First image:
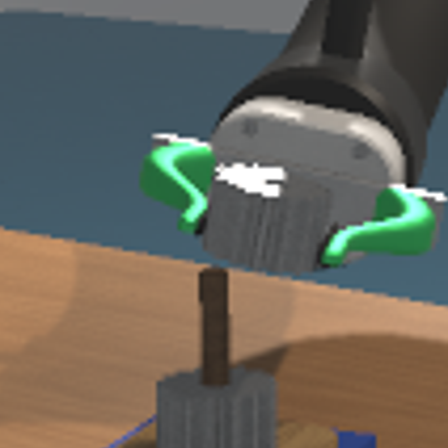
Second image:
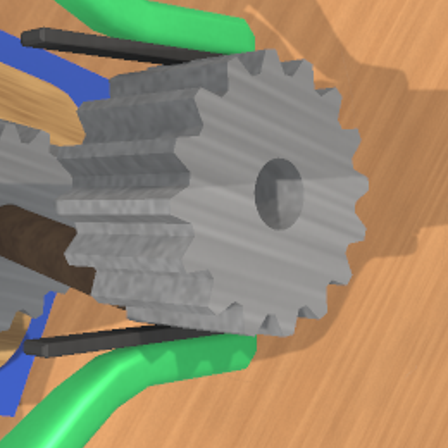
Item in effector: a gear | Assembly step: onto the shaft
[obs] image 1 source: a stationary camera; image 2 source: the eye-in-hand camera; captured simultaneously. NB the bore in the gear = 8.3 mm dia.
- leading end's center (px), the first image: [259, 255]
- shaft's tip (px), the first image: [213, 269]
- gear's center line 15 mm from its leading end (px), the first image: [269, 203]
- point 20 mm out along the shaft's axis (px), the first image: [212, 198]
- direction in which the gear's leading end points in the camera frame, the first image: [-0.19, 0.98, 0.11]
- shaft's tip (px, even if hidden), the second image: [134, 282]
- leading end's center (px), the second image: [161, 195]
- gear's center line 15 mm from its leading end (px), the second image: [243, 194]
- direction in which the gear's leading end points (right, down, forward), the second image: [-0.74, -0.01, 0.68]
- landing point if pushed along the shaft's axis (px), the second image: [142, 190]
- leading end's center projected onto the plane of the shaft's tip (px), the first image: [259, 269]
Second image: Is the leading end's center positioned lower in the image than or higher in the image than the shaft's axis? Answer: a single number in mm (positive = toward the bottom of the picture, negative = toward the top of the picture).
-11.9
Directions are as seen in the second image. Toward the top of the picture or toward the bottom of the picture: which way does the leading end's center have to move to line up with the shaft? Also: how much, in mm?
11.9 mm down
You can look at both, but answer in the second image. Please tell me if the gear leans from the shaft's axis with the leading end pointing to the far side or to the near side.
far side
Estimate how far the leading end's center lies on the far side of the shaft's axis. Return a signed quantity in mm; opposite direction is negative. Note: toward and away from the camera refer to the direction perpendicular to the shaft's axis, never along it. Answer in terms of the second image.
-4.3
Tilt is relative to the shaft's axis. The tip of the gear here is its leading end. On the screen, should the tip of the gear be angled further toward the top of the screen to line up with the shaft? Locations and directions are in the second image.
Yes
